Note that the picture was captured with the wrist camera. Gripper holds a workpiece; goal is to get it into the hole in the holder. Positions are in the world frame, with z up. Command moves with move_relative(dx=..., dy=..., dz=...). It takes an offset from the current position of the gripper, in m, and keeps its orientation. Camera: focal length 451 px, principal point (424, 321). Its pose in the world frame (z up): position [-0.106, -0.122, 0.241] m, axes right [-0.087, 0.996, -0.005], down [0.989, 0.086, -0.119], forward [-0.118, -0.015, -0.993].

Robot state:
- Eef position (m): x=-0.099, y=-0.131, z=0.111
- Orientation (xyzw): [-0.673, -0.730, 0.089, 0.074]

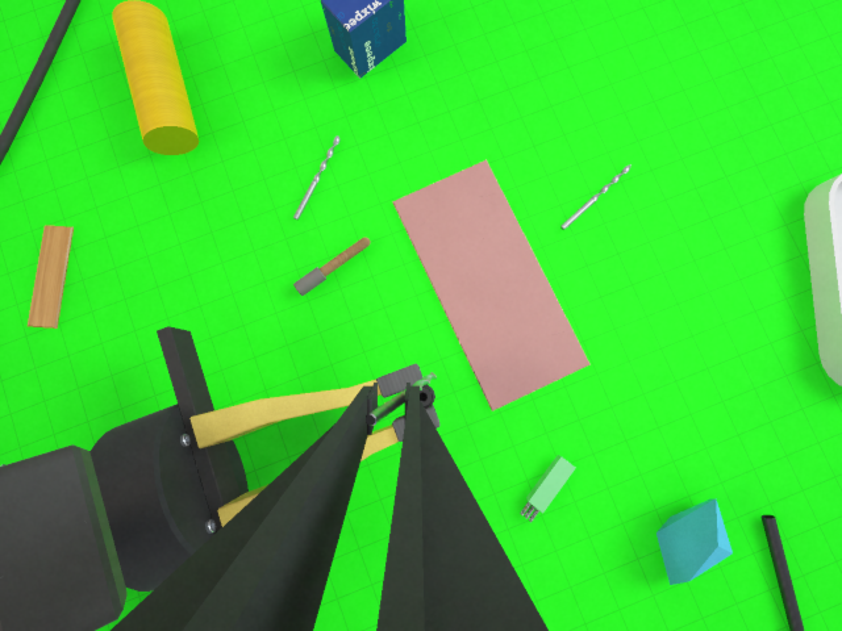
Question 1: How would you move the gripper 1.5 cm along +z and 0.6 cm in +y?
move_relative(dx=0.000, dy=0.006, dz=0.015)
